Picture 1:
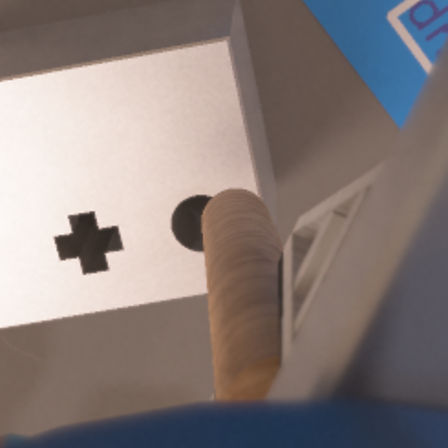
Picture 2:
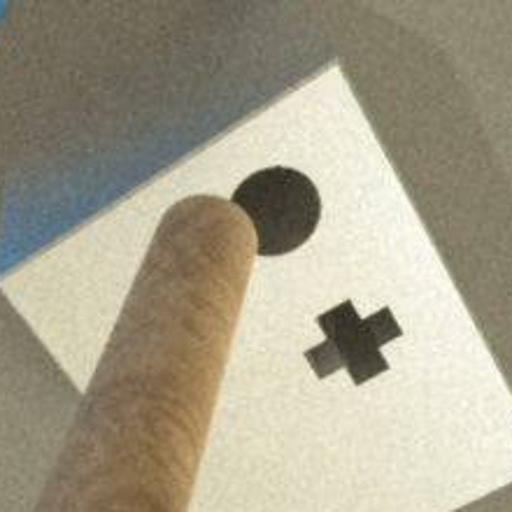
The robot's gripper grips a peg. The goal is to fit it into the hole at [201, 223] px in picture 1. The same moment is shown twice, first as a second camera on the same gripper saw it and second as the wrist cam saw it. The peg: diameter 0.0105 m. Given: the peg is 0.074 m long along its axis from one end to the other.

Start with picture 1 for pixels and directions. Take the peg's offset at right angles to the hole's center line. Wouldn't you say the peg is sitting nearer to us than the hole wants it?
Yes

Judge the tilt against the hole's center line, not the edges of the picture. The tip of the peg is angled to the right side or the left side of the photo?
It is angled to the left side.

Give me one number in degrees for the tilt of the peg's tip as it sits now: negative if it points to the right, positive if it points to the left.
+3°

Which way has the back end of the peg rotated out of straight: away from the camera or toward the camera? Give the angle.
Toward the camera, 12°

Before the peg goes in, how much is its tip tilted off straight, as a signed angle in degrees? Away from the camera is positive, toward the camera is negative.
+12°

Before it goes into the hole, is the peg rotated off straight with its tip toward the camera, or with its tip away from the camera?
It's rotated with its tip away from the camera.

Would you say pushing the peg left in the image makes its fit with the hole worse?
No

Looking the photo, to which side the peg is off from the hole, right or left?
Right

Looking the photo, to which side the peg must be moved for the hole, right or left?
Left
